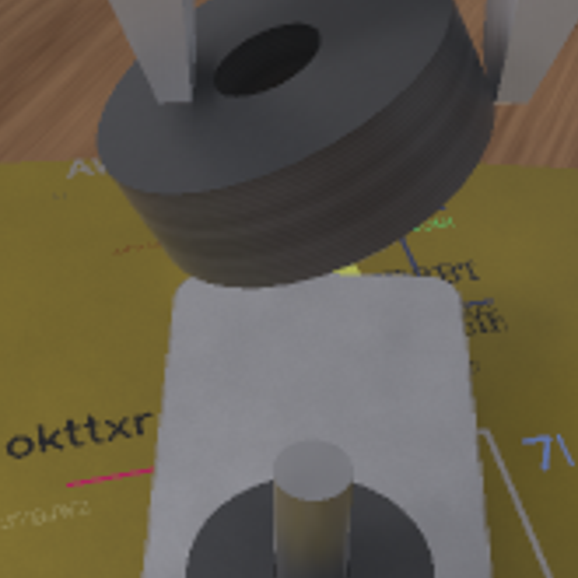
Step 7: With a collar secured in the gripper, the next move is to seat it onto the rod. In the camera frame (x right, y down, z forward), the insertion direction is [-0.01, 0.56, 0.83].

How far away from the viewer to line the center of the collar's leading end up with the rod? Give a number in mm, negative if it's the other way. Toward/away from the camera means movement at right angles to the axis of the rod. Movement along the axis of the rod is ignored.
2

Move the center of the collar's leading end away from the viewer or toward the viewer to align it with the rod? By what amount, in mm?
Away, 2 mm

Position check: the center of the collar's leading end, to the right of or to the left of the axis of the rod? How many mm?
0 mm

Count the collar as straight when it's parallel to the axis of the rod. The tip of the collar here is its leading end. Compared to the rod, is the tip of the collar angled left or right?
Right.

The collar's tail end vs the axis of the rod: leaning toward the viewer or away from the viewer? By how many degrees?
Toward, 3 degrees

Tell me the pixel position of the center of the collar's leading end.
[321, 156]

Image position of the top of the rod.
[313, 469]

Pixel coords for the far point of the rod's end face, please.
[313, 439]

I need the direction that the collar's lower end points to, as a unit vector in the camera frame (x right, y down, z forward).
[0.40, 0.48, 0.78]

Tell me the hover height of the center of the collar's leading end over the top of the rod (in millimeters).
46 mm

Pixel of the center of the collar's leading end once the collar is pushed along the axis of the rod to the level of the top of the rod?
[312, 483]

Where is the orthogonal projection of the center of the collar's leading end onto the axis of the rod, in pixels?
[321, 142]
